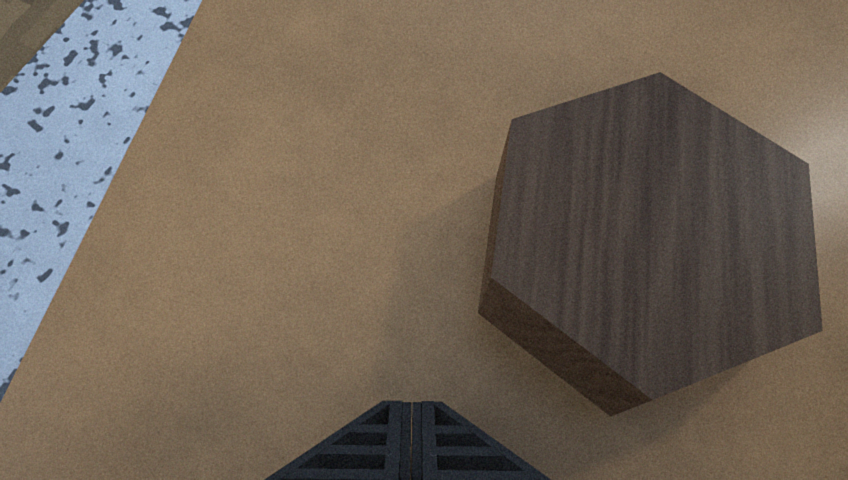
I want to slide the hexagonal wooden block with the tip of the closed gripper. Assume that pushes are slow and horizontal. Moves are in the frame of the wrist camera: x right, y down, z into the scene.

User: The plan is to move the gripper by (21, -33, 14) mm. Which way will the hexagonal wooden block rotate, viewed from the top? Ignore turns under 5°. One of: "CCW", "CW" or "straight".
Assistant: CW

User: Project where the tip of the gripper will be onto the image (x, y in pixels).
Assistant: (501, 272)

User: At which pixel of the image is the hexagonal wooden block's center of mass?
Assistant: (635, 241)
